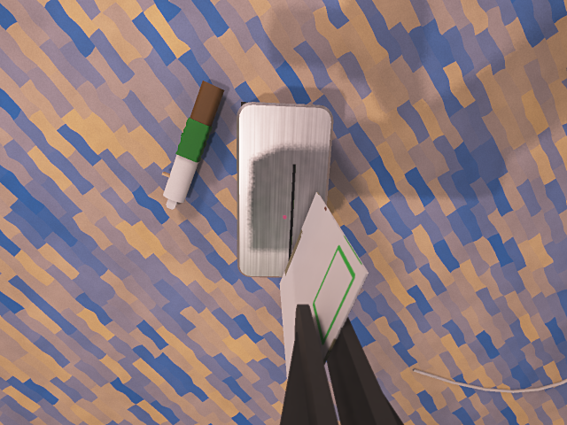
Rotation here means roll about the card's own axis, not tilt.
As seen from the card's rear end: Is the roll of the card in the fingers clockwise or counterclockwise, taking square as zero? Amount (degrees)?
Clockwise, 18°
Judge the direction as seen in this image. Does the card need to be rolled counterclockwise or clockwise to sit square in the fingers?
Counterclockwise
